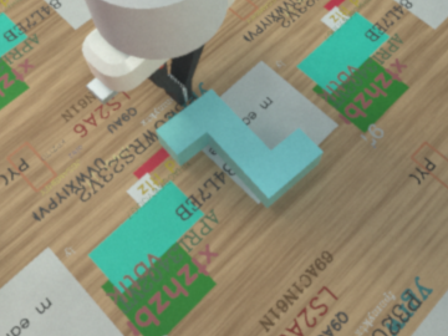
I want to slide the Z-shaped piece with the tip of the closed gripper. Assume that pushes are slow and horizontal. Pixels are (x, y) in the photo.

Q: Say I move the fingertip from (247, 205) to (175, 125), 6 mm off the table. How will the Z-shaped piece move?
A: It slides, and turns clockwise by about 20° (seen from above).
